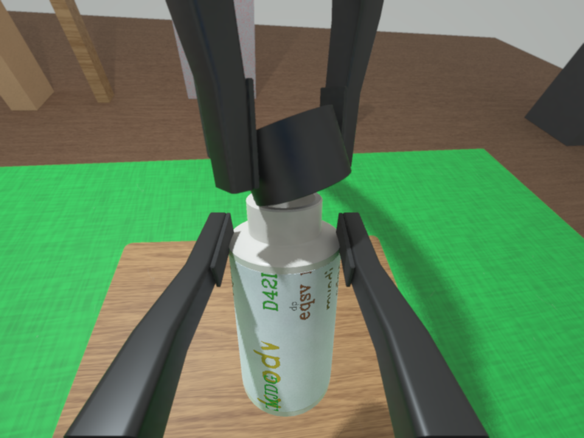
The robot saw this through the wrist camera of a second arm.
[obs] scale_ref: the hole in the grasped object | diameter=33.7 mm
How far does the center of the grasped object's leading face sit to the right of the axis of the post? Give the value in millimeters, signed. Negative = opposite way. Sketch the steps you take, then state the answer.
Leading end at (302, 187), post at (284, 196)
Gap along the axis ≈ 7.8 mm
Pushed straight on, it lands at (302, 206)
Its miss has a component of 18.0 px to the right
Scale that way ≈ 2.45 px/mm
Offset = 18.0 / 2.45 = 7.3 mm
Answer: 7.3
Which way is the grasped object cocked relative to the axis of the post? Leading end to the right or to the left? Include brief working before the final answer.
Leading end at (302, 187)
20 mm back along its center line: (284, 134)
If it were straight, that would be at (303, 131)
The difference has a component of 19.2 px to the left
At about 2.85 px/mm, that's 19.2 / 2.85 = 6.7 mm
Its rear end leans asin(6.7 / 20) = 20° that way, so its leading end points to the right
Answer: right
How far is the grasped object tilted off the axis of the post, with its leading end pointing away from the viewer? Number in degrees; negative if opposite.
-7
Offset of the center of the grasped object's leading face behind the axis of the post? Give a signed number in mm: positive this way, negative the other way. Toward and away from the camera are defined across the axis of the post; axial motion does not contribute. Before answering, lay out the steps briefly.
Leading end at (302, 187), post at (284, 196)
Gap along the axis ≈ 7.8 mm
Pushed straight on, it lands at (302, 206)
Its miss has a component of 9.8 px toward the viewer
Scale that way ≈ 0.81 px/mm
Offset = 9.8 / 0.81 = 12.1 mm
Answer: -12.1
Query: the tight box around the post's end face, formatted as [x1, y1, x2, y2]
[247, 186, 321, 209]
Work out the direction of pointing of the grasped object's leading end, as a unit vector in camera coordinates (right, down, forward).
[0.34, 0.91, 0.26]
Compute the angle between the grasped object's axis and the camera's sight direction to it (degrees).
81°
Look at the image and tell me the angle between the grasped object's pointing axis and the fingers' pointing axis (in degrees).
21°
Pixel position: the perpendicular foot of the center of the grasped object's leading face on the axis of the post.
(284, 179)
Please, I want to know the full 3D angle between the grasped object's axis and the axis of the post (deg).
21°
